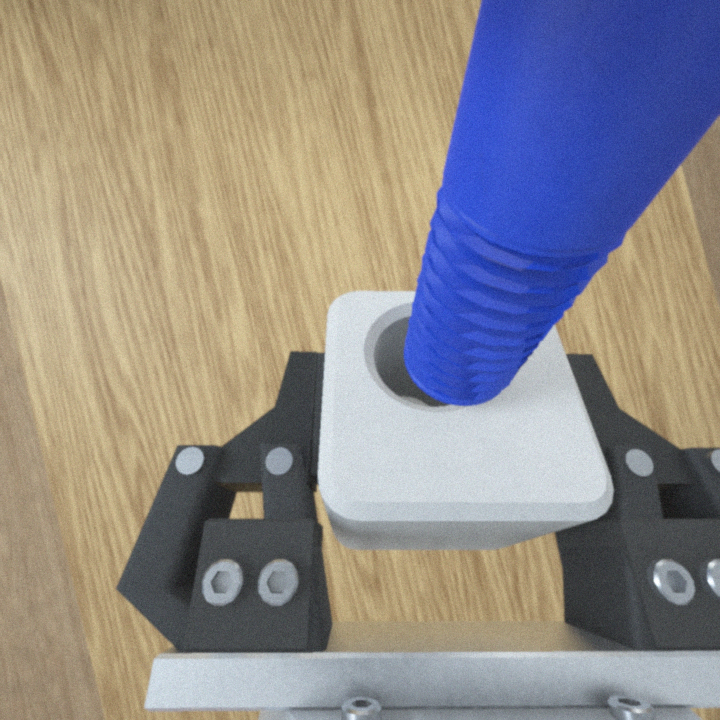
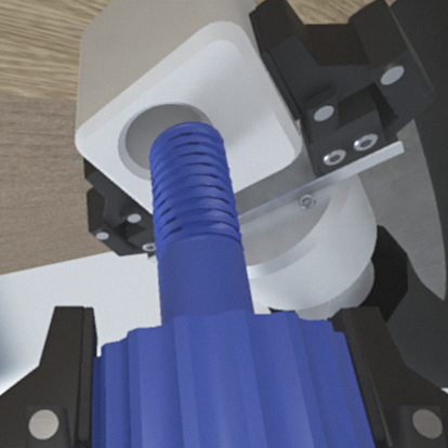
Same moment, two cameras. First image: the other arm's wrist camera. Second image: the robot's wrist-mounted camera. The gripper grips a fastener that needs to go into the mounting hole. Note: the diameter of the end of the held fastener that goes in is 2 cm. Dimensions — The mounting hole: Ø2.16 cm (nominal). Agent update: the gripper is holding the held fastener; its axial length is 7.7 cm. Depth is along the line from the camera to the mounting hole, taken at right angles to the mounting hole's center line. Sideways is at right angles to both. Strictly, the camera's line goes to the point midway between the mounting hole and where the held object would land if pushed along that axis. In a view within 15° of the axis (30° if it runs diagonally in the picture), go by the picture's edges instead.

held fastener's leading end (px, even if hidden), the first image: (456, 359)
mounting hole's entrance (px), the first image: (430, 351)
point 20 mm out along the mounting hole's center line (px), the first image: (454, 274)
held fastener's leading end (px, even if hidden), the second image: (186, 152)
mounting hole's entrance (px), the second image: (166, 146)
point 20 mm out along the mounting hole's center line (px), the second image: (170, 206)
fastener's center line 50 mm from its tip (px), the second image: (208, 328)
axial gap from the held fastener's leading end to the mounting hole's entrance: 2.2 mm
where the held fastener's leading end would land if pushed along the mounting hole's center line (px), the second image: (185, 146)
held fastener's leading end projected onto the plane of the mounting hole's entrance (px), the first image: (453, 365)
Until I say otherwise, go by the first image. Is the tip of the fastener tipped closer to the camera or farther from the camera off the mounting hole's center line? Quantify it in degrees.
farther, 1.1°
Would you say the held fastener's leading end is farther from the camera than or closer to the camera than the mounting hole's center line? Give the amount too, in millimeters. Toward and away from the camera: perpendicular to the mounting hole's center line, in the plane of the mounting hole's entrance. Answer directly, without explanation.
closer, 1.3 mm
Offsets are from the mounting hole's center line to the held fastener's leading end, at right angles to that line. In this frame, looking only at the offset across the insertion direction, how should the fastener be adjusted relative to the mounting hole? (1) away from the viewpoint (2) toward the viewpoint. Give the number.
1
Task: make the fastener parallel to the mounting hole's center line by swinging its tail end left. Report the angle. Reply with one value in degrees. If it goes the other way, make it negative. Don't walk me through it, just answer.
+0.6
